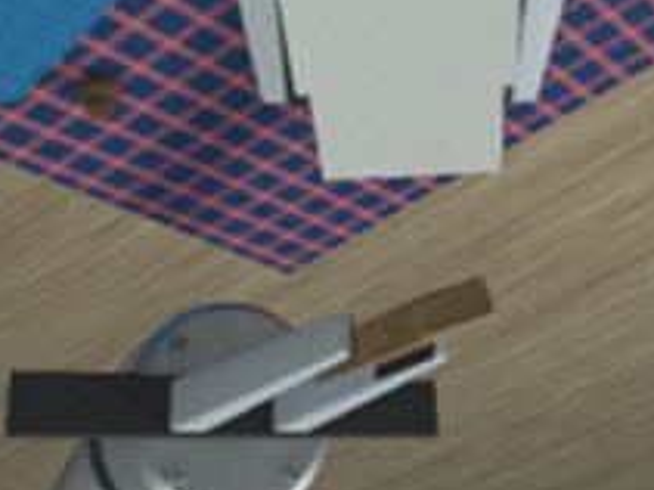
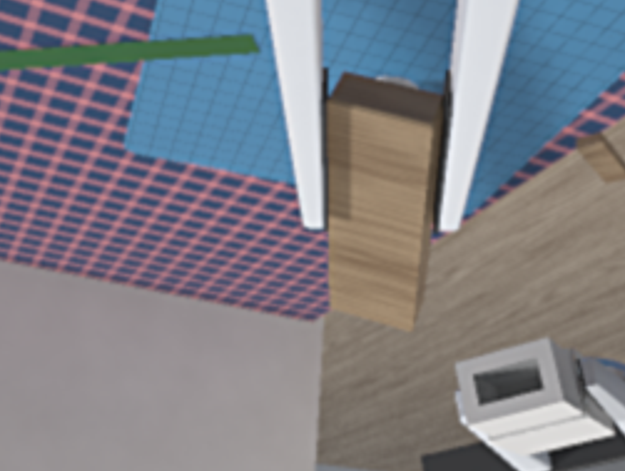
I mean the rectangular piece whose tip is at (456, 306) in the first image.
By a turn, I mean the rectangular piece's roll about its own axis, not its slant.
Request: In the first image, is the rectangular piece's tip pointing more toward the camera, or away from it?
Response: toward
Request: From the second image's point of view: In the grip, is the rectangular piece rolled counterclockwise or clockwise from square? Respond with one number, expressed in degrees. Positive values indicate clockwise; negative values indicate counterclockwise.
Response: 18
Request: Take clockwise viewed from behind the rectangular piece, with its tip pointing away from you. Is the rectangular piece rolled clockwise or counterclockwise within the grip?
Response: clockwise
